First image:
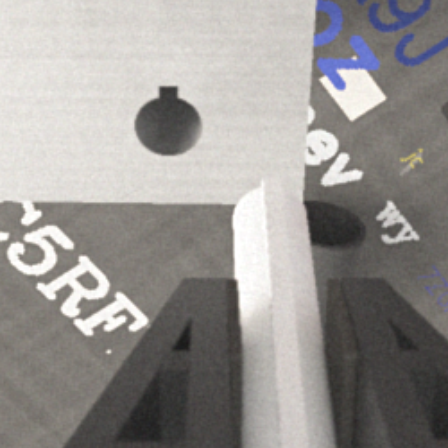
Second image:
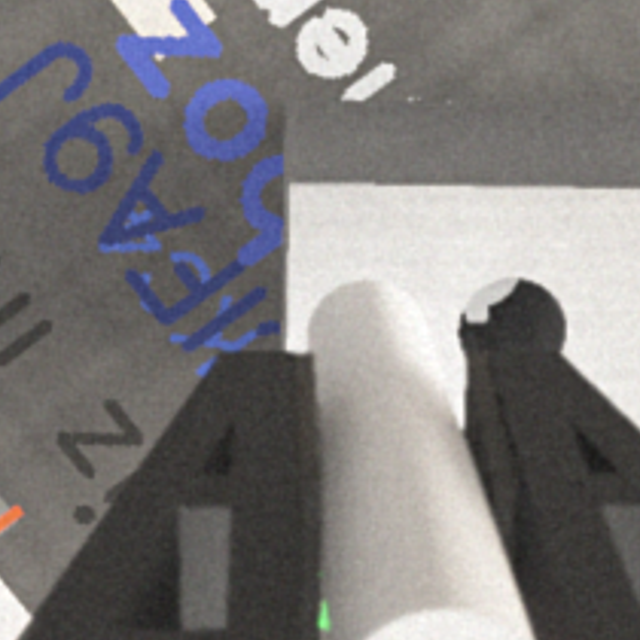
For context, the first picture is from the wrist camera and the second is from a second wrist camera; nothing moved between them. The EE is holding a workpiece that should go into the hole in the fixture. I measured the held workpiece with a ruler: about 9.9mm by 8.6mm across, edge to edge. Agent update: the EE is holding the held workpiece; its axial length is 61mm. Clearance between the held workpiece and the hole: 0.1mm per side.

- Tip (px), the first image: (270, 217)
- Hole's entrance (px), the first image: (168, 126)
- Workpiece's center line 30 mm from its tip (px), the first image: (283, 387)
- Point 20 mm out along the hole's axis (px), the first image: (162, 209)
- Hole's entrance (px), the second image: (512, 331)
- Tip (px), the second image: (366, 338)
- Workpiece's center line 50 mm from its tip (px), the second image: (420, 606)
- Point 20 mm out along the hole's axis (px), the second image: (548, 399)
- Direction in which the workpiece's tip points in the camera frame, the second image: [-0.01, -0.19, 0.98]
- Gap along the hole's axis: 16 mm
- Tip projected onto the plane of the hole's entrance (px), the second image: (356, 288)
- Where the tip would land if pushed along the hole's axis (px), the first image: (264, 150)
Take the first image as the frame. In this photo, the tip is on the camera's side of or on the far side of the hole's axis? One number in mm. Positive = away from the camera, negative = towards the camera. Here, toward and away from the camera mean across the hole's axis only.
4
